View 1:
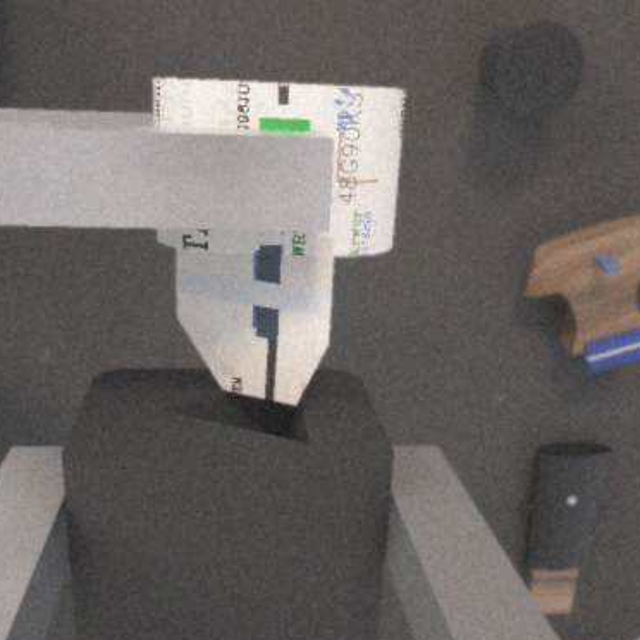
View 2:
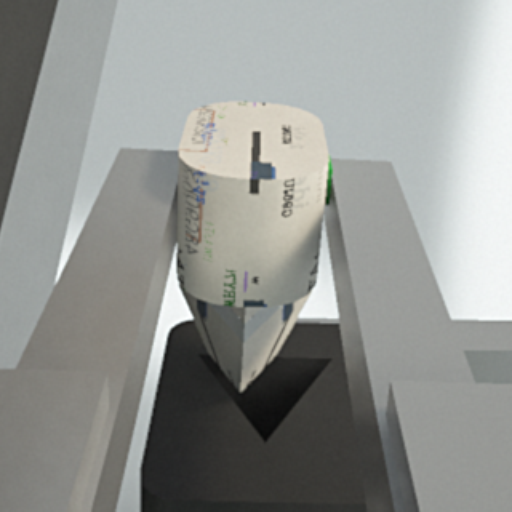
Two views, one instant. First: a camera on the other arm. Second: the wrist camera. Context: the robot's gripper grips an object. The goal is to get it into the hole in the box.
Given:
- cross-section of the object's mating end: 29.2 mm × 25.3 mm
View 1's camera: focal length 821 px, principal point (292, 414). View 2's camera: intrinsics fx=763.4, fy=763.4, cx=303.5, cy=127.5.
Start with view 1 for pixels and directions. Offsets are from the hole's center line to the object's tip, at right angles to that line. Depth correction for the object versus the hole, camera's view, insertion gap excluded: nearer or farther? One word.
nearer
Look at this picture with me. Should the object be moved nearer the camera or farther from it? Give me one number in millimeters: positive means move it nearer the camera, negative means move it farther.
+5.3 mm
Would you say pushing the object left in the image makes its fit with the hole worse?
No
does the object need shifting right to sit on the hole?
no
